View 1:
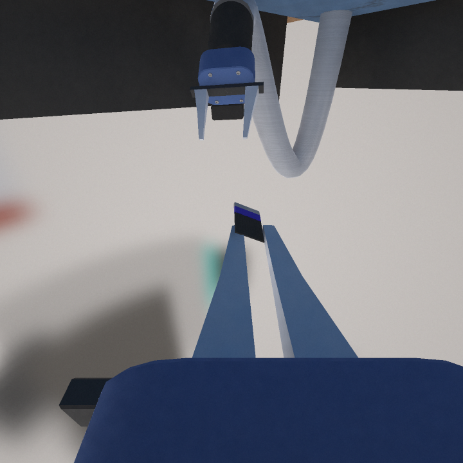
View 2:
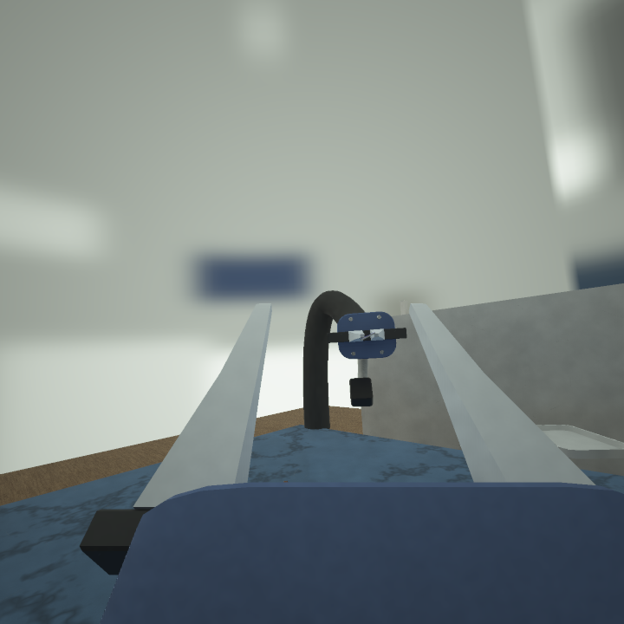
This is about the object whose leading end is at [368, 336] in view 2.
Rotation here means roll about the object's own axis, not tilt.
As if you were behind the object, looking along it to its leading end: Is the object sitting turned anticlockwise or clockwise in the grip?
Clockwise
